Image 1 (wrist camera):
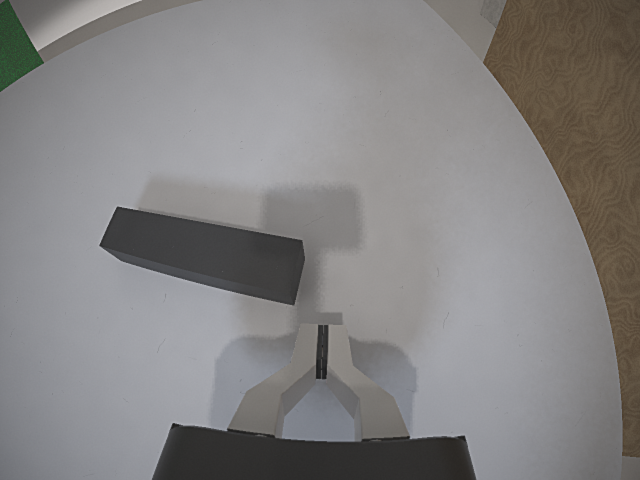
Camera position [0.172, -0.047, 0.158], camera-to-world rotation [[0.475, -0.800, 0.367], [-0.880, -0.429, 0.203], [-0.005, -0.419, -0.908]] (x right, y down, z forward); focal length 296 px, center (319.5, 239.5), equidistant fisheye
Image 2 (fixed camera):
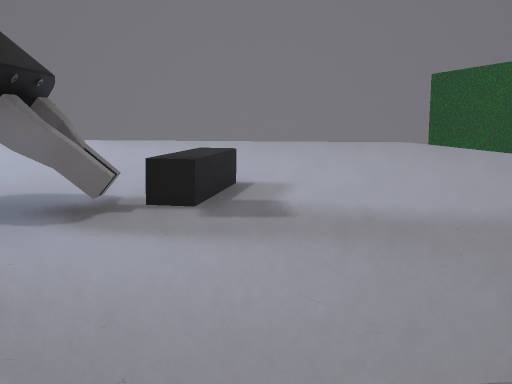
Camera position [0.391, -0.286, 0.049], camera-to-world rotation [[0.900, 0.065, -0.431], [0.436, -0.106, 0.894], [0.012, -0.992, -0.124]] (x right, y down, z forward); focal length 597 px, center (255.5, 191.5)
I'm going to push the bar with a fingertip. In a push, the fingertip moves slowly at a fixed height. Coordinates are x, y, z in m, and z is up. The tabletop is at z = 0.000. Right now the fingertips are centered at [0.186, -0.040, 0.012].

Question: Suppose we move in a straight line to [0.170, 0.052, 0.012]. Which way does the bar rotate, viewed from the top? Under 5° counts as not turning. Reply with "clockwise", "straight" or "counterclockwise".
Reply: straight

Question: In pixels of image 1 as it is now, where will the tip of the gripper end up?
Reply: [166, 274]
